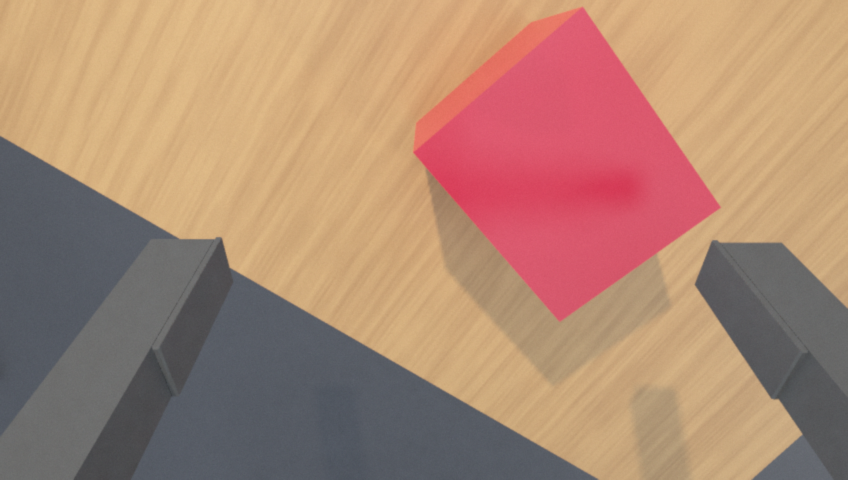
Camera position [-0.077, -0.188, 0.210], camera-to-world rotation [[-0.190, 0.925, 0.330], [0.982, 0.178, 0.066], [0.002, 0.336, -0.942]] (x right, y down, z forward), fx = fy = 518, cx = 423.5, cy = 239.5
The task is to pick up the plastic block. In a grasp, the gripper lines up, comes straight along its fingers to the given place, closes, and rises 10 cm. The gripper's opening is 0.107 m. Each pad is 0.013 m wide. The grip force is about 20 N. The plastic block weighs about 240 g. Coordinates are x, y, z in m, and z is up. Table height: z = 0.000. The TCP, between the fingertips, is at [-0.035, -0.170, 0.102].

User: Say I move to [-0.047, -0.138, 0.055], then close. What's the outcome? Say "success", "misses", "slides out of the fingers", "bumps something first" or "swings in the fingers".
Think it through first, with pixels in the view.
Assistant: Open fingertips: [387, 187] and [734, 189]
Their height above the table: 0.055 m
Way in: clear.
The fingers overlap it by 0.014 m from their tips.
Width at the pads: 0.081 m
Once gripped, the pads press on it about 15° from head-on.
Weight: about 240 g
Center of mass: [544, 158]
The pads can hold that.
Answer: success
